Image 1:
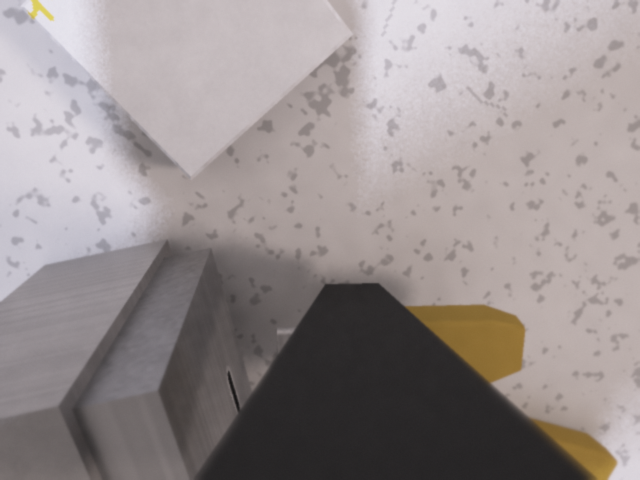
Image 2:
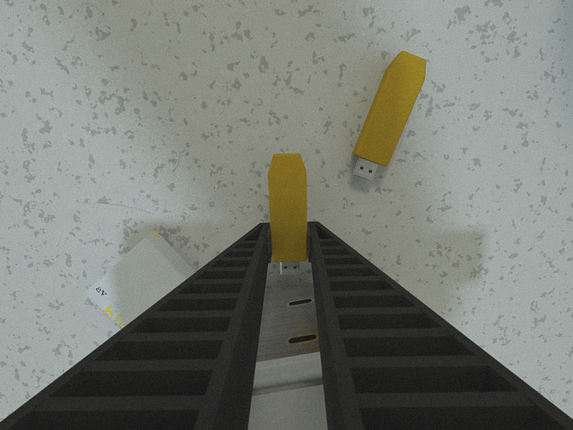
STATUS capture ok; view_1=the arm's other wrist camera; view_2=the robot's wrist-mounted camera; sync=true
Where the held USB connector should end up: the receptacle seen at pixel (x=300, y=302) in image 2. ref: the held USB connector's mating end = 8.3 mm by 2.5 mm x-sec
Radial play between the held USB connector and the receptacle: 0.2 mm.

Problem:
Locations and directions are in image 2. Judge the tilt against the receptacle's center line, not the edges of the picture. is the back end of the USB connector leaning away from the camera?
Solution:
no
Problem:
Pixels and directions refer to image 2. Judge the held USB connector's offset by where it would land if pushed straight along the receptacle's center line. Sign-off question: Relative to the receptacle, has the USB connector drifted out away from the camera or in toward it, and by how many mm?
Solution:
Out away from the camera, 9 mm
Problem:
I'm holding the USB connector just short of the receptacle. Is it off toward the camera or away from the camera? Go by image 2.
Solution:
It's off away from the camera.
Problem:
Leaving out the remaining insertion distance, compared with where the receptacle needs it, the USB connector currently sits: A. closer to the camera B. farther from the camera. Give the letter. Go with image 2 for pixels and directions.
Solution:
B
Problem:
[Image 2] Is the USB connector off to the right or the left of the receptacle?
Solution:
It's off to the left.
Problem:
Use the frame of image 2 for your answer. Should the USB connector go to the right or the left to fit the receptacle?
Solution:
It should go to the right.
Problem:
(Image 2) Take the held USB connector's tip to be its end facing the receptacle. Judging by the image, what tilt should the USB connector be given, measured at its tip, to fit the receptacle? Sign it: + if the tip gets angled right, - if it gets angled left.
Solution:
9°
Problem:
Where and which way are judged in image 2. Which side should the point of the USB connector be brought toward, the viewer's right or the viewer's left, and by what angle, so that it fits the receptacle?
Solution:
The viewer's right, 9°
